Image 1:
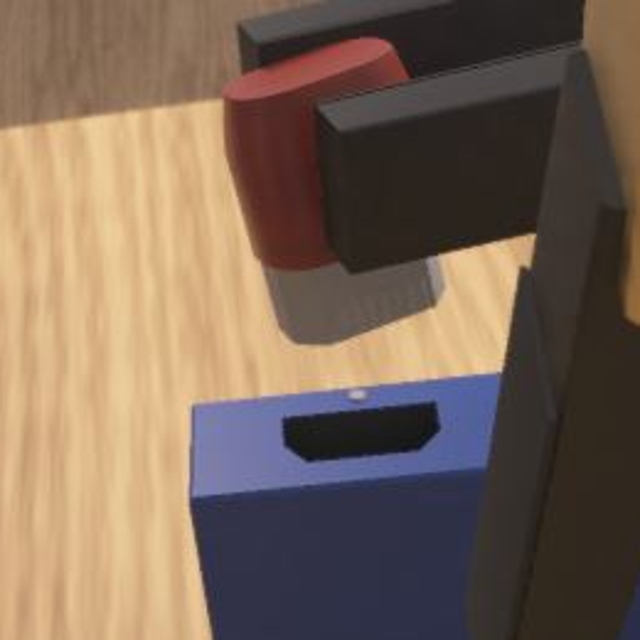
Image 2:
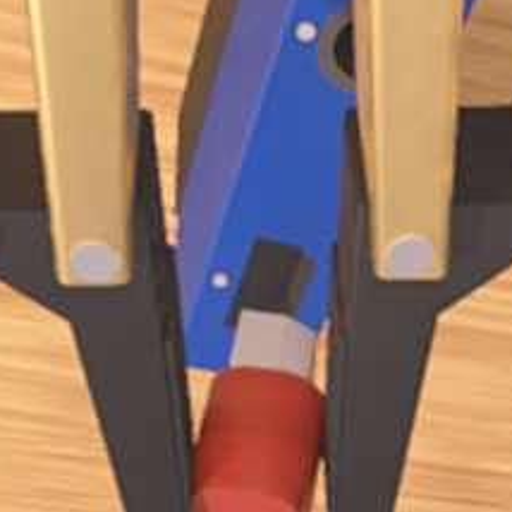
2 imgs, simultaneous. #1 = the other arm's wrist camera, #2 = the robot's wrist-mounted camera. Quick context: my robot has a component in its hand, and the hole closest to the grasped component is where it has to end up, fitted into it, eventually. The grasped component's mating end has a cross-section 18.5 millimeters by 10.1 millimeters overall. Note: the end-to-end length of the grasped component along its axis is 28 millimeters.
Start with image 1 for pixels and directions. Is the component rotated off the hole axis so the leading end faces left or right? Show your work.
Leading end at (368, 315)
20 mm back along its center line: (324, 139)
If it were straight, that would be at (353, 144)
The difference has a component of 29.1 px left
At about 9.51 px/mm, that's 29.1 / 9.51 = 3.1 mm
Its back end leans asin(3.1 / 20) = 9° that way, so its leading end points right
Answer: Right
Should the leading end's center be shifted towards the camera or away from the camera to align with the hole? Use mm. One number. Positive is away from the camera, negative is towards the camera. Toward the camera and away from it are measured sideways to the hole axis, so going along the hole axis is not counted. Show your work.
Image 1: leading end at (368, 315), hole at (361, 432)
Image 2: leading end at (280, 356), hole at (271, 290)
Let g be the gap along the axis, d the offset away from image 1's camera, and s the offset to the right in image 1
s ≈ 2.0 mm
In image 1 it looks 12.9 mm out along the axis: 0.84 g + 0.54 d = 12.9
In image 2 it looks 0.8 mm across the axis (right is positive): -0.94 d + 0.33 s = 0.8
Solving: g = 15.5 mm, d = -0.1 mm
Answer: 0.1
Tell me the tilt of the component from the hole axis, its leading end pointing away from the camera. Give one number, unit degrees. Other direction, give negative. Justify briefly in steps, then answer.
If it were straight, the component would be seen about 61° from end-on
It's seen about 70° from end-on
Its back end leans 70 - 61 = 9° away from the camera, so its leading end points towards the camera
Answer: -9
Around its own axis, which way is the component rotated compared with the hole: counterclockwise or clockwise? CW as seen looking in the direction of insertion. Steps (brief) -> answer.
Across its leading end, its midline runs from (292, 343) to (443, 287)
Matched to the hole, that would run from (288, 335) to (448, 294)
So it's rolled about 17° counterclockwise
Answer: Counterclockwise
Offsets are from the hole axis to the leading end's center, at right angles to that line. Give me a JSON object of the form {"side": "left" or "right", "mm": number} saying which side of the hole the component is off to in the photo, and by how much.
{"side": "right", "mm": 2.0}
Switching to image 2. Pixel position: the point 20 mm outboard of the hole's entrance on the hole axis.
(275, 389)
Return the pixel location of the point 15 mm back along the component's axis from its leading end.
(262, 444)
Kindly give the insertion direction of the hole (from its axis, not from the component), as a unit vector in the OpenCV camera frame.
[-0.05, -0.82, 0.57]
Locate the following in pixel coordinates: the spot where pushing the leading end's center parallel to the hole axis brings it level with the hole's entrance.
(276, 280)
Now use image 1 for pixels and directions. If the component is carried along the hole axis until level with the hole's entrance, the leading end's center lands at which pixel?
(378, 432)
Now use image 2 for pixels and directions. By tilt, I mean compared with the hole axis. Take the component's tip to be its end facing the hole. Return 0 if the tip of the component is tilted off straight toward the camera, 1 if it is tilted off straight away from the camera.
0
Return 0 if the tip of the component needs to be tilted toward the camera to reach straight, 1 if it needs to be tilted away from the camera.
1
